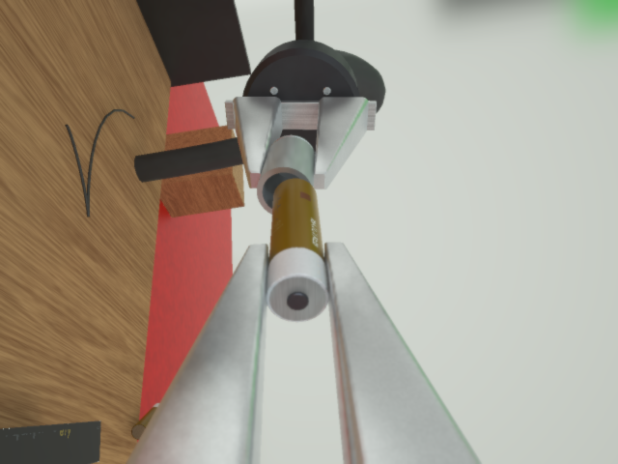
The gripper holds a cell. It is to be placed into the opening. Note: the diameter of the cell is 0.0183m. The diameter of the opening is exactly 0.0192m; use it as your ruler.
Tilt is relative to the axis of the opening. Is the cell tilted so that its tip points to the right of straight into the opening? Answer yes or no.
no
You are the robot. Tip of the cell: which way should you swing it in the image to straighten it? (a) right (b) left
a
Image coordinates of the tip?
(295,198)
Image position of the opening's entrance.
(284,193)
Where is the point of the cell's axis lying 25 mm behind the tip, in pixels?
(295,228)
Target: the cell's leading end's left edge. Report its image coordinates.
(273,194)
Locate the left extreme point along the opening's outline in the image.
(262,189)
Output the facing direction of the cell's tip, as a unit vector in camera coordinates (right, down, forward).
[-0.04, -0.52, 0.85]
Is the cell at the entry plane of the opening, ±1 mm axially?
no
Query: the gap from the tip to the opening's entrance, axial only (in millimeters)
3.8
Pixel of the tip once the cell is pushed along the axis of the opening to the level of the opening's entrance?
(295,193)
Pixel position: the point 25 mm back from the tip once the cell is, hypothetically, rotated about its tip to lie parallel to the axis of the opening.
(290,228)
